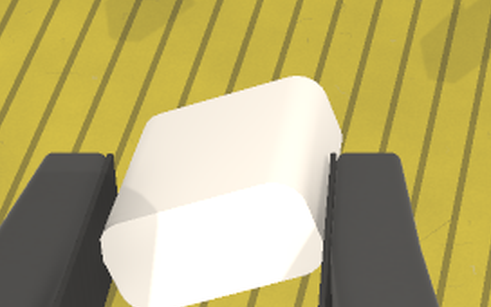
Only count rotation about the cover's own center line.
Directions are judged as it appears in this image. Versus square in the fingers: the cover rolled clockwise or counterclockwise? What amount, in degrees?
counterclockwise, 19 degrees
